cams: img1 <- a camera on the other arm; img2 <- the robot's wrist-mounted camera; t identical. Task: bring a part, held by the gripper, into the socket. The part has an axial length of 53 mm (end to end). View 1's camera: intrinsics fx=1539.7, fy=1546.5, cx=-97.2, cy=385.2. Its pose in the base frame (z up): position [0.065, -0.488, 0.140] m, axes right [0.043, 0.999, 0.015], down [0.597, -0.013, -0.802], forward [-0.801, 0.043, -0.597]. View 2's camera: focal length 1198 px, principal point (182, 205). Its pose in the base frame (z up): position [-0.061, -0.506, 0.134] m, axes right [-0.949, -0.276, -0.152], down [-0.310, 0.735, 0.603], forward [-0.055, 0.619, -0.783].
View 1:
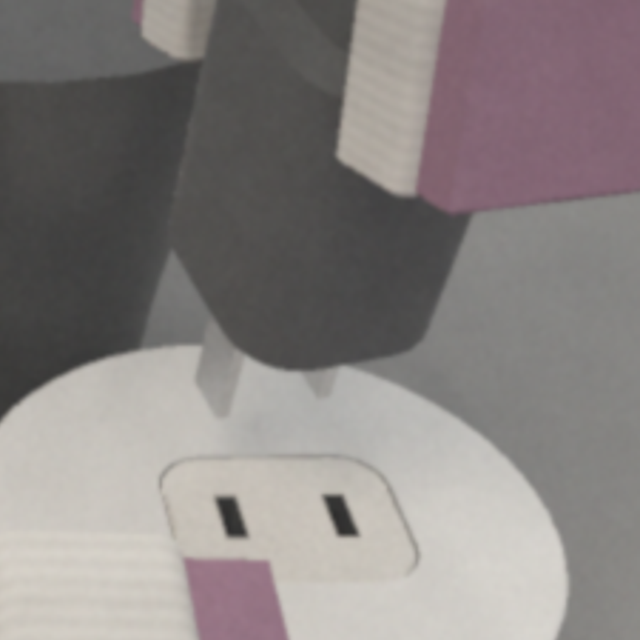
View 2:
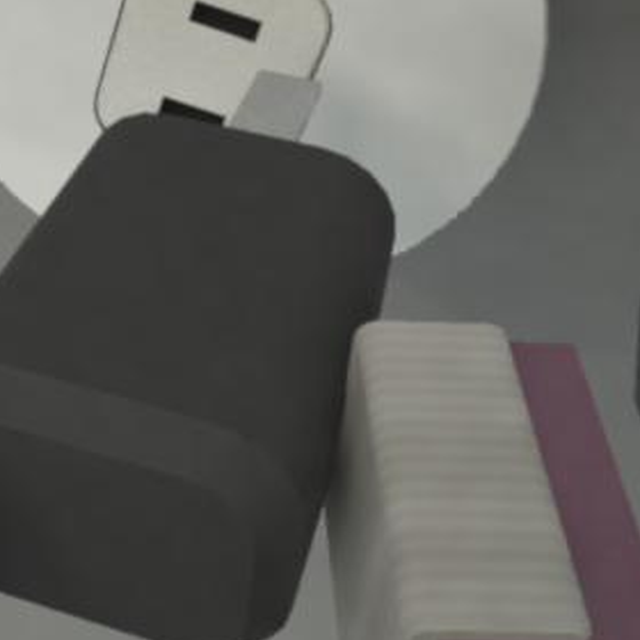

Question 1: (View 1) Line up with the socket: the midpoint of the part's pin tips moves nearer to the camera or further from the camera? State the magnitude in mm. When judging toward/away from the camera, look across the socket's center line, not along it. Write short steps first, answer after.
View 1: tip at (260, 390), socket at (286, 516)
View 2: tip at (284, 134), socket at (208, 69)
Let g be the gap along the axis, d the offset away from view 1's camera, and s the offset to the right in view 1
s ≈ -5.6 mm
In view 1 it looks 13.4 mm out along the axis: 0.77 g + 0.64 d + 0.01 s = 13.4
In view 2 it looks 9.1 mm across the axis (right is positive): 0.91 d - 0.42 s = 9.1
Solving: g = 11.3 mm, d = 7.4 mm
=> Nearer, 7.4 mm

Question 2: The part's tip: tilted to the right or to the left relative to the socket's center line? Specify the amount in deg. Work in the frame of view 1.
Left, 4°

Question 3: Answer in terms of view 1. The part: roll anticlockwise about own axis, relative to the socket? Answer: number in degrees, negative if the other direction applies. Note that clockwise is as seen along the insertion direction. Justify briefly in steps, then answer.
Across its tip, its midline runs from (204, 401) to (316, 380)
Matched to the socket, that would run from (200, 391) to (321, 390)
So it's rolled about 14° anticlockwise
=> 14

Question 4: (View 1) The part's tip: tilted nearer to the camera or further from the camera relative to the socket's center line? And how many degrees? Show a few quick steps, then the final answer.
Tip at (260, 390)
30 mm back along its center line: (320, 186)
If it were straight, that would be at (305, 158)
The difference has a component of 21.1 px nearer to the camera
At about 4.61 px/mm, that's 21.1 / 4.61 = 4.6 mm
Its back end leans asin(4.6 / 30) = 9° that way, so its tip points further from the camera
=> Further, 9°

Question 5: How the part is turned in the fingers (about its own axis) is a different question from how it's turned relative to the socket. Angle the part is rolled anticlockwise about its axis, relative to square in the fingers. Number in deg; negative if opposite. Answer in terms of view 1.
-1
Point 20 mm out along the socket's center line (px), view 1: (316, 375)
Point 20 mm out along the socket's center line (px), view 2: (179, 177)
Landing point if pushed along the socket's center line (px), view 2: (293, 76)
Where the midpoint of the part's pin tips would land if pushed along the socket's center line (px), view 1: (246, 466)
